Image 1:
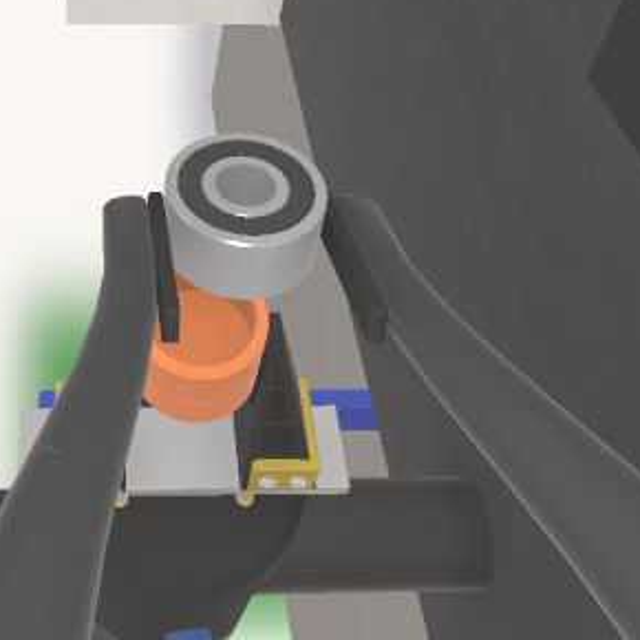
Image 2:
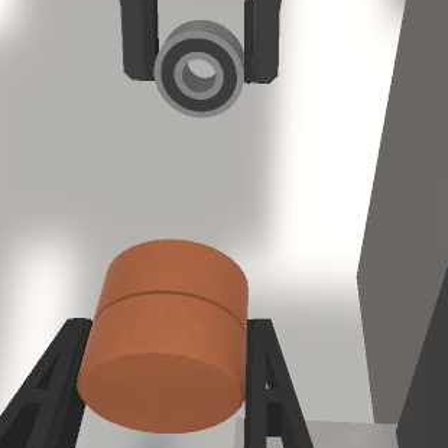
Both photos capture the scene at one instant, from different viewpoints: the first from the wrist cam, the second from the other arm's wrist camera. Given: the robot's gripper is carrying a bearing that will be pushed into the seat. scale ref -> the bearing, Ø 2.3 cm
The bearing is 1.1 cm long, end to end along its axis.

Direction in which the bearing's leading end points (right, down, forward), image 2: [0.00, 0.52, -0.85]
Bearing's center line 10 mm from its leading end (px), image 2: (203, 64)
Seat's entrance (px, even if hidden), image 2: (178, 286)
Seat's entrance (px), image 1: (200, 313)
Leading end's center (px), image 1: (237, 238)
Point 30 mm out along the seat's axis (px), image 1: (211, 237)

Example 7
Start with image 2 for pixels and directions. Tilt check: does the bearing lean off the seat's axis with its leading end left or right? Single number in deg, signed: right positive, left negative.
-3.1

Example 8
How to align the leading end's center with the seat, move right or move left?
Right

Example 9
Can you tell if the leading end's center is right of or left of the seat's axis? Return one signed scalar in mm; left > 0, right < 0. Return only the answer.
2.7
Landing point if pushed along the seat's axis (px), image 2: (172, 229)

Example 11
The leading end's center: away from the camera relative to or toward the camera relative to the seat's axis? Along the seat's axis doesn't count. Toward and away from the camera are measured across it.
Toward

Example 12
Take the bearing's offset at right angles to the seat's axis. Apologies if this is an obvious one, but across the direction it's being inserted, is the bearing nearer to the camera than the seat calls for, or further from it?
nearer
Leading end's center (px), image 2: (198, 76)

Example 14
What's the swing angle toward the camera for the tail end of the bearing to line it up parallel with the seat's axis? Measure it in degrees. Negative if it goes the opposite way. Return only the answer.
10.0

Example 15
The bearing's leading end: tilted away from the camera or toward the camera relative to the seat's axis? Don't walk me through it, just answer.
Toward
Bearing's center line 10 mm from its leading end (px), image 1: (244, 191)
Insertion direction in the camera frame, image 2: [0.01, 0.67, -0.74]
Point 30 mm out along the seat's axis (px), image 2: (192, 189)
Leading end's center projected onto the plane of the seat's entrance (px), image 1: (209, 388)
